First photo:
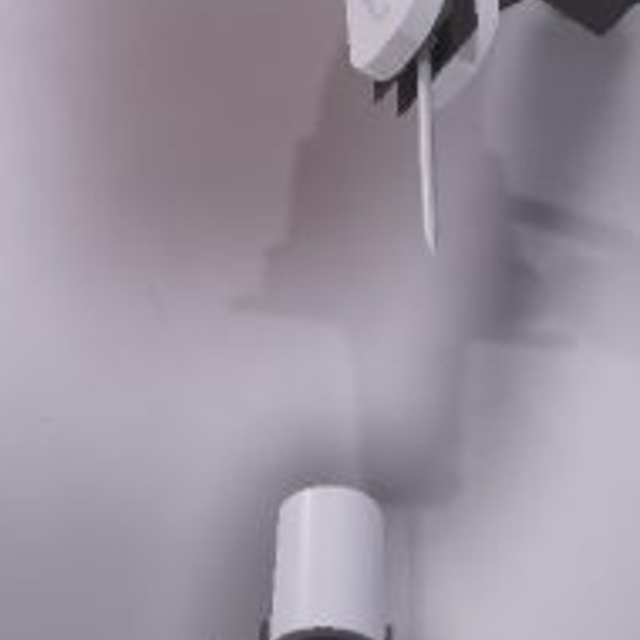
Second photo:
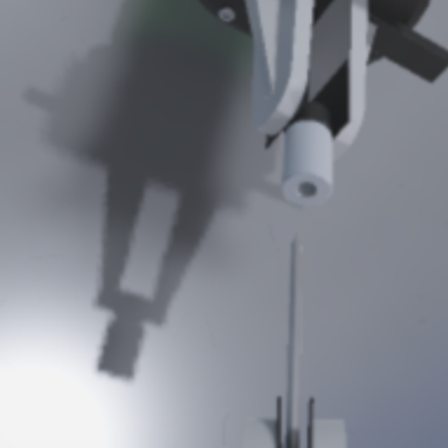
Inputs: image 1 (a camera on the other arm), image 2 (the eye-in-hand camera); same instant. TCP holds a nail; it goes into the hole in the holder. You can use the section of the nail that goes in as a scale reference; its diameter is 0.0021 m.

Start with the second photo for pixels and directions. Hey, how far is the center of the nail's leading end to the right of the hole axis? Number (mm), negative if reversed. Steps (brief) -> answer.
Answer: Tip at (296, 233), hole at (306, 189)
Gap along the axis ≈ 27.9 mm
Pushed straight in, it lands at (299, 129)
Its miss has a component of 8.7 px to the left
Scale that way ≈ 4.56 px/mm
Offset = 8.7 / 4.56 = 1.9 mm
Answer: -1.9

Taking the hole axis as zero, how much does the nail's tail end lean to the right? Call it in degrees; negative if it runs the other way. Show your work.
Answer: Tip at (296, 233)
30 mm back along its center line: (293, 378)
If it were straight, that would be at (292, 381)
The difference has a component of 1.5 px to the right
At about 6.36 px/mm, that's 1.5 / 6.36 = 0.2 mm
Its tail end leans asin(0.2 / 30) = 0° that way
Answer: 0

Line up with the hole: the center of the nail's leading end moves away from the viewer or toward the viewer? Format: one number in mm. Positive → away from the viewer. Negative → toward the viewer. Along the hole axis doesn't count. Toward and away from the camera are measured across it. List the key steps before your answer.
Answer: The second photo: tip at (296, 233), hole at (306, 189)
The first photo: tip at (431, 254), hole at (330, 513)
Let g be the gap along the axis, d the offset away from the second photo's camera, and s the offset to the right in the second photo
s ≈ -1.9 mm
In the second photo it looks 7.9 mm out along the axis: 0.74 g + 0.68 d + 0.01 s = 7.9
In the first photo it looks 31.4 mm out along the axis: 0.84 g - 0.46 d + 0.28 s = 31.4
Solving: g = 27.8 mm, d = -18.6 mm
Answer: 18.6

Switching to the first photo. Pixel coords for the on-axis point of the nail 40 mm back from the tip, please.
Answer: (423, 63)

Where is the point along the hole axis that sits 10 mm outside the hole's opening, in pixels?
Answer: (333, 441)

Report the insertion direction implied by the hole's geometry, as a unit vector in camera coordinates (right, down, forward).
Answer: [-0.02, 0.71, -0.71]

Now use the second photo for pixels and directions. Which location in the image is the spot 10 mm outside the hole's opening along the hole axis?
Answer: (306, 223)

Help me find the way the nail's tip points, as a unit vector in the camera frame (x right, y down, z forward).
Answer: [0.02, -0.71, 0.70]

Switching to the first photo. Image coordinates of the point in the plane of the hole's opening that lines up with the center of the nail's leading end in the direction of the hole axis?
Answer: (441, 438)

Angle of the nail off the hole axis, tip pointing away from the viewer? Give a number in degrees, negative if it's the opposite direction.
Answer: 1

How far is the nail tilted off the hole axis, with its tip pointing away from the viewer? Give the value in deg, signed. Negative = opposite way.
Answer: 1
